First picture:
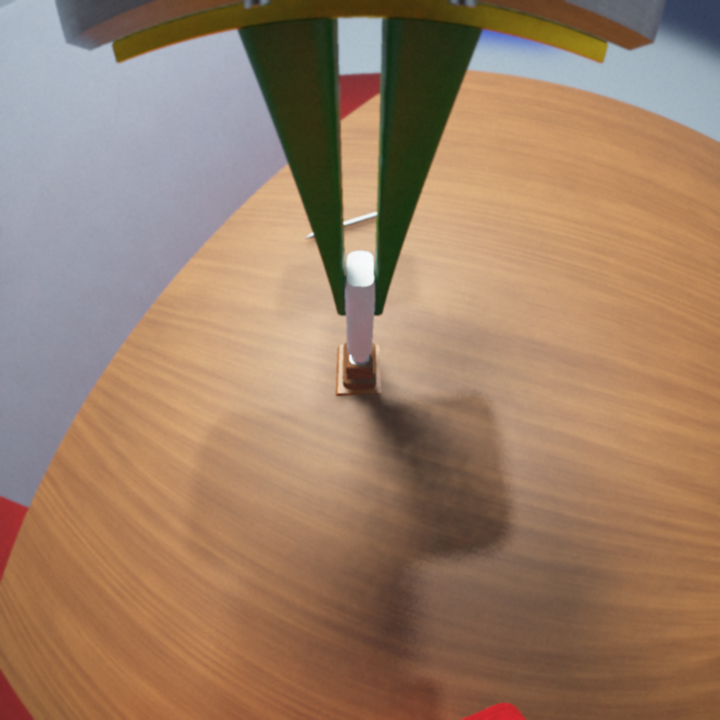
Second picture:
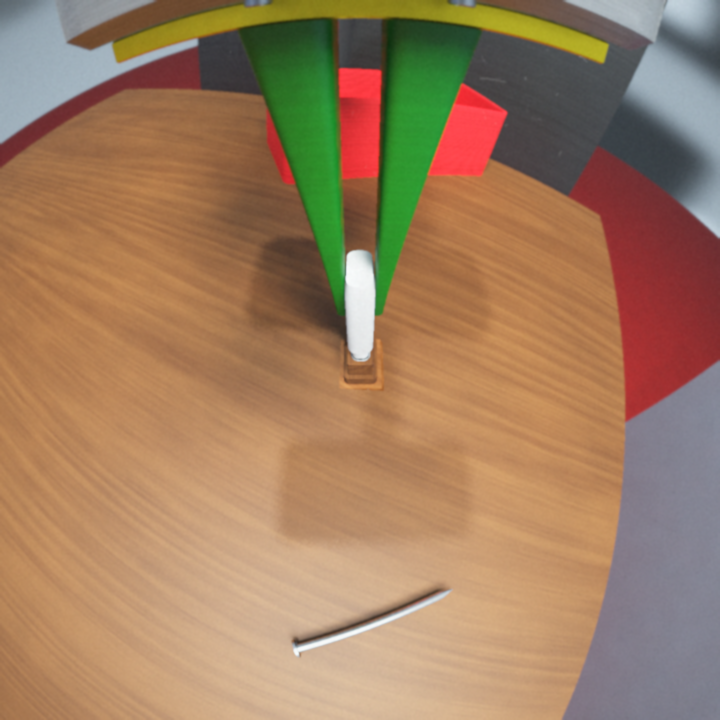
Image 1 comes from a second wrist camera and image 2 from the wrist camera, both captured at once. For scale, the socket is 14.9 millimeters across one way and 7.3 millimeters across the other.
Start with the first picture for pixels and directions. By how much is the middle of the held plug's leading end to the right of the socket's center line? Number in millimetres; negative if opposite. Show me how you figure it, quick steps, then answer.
Tip at (359, 349), socket at (359, 349)
Gap along the axis ≈ 0.2 mm
Pushed straight in, it lands at (359, 349)
Its miss has a component of 0.2 px to the right
Scale that way ≈ 2.21 px/mm
Offset = 0.2 / 2.21 = 0.1 mm
So: 0.1
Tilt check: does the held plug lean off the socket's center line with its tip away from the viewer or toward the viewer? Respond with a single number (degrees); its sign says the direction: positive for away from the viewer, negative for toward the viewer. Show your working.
If it were straight, the held plug would be seen about 35° from end-on
It's seen about 35° from end-on
Its tail end leans 35 - 35 = 0°
So: 0
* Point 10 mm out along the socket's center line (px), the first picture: (359, 336)
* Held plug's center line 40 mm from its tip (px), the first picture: (360, 286)
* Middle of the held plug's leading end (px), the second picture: (360, 345)
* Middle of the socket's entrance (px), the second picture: (360, 345)
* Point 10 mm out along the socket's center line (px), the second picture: (360, 333)
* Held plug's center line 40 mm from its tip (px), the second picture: (359, 285)
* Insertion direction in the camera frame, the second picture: [0.00, 0.51, 0.86]
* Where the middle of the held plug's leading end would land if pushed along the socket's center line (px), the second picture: (360, 345)
